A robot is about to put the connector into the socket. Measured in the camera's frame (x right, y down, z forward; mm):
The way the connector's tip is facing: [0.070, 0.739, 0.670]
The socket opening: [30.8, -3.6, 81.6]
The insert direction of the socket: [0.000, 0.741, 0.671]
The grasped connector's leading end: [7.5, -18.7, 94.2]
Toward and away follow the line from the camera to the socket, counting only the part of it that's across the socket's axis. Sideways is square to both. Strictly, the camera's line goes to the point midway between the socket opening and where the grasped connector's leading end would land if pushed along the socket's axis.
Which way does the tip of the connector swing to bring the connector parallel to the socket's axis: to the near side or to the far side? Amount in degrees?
Near side, 1°
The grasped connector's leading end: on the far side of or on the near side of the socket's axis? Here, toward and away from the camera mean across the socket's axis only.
Far side
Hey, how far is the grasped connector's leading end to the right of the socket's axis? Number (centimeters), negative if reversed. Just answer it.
-2.7
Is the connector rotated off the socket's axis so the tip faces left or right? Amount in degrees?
Right, 4°
